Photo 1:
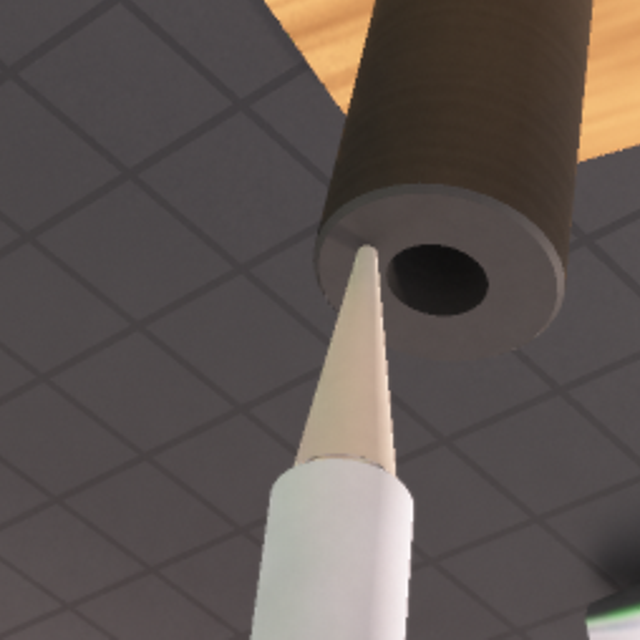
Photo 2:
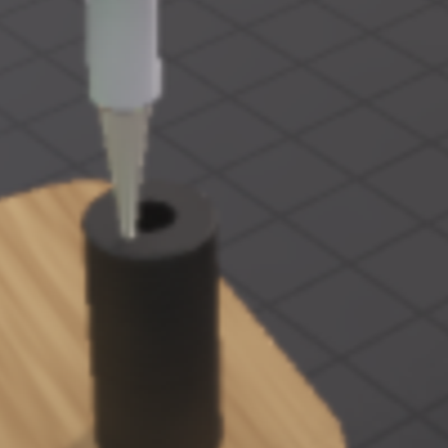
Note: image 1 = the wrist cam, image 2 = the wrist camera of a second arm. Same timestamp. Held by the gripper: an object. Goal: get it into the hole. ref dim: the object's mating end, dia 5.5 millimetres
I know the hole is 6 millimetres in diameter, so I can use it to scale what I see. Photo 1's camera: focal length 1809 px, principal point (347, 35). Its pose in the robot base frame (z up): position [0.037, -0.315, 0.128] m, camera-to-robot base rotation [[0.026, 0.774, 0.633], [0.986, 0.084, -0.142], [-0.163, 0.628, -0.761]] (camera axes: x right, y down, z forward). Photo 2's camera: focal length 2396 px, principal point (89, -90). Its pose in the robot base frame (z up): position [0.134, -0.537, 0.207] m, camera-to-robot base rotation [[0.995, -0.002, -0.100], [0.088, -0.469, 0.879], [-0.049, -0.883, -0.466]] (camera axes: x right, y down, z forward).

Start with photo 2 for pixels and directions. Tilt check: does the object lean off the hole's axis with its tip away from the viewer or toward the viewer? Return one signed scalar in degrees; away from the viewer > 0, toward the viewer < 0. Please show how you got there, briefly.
If it were straight, the object would be seen about 54° from end-on
It's seen about 59° from end-on
Its tail end leans 59 - 54 = 5° away from the viewer, so its tip points toward the viewer
So: -5
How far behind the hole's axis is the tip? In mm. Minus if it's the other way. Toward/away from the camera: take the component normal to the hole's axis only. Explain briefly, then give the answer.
Photo 2: tip at (128, 236), hole at (149, 216)
Photo 1: tip at (367, 252), hole at (436, 280)
Let g be the gap along the axis, d the offset away from photo 2's camera, and s the offset to the right in photo 2
s ≈ -2.4 mm
In photo 2 it looks -2.0 mm out along the axis: 0.82 g + 0.58 d = -2.0
In photo 1 it looks -4.2 mm across the axis (right is positive): 0.98 d + 0.21 s = -4.2
Solving: g = 0.2 mm, d = -3.8 mm
So: -3.8
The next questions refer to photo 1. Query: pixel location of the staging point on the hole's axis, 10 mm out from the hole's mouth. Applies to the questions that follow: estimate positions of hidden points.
(413, 416)
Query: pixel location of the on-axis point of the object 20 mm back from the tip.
(337, 549)
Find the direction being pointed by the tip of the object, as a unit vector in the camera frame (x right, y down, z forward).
[0.08, -0.64, 0.76]
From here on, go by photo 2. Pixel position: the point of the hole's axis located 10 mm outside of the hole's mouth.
(145, 138)
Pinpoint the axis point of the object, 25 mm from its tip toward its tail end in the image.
(122, 26)
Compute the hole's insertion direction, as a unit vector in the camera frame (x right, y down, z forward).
[0.05, 0.88, 0.47]
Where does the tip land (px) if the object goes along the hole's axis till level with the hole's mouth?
(128, 237)
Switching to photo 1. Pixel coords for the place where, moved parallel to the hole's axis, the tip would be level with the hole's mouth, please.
(367, 250)
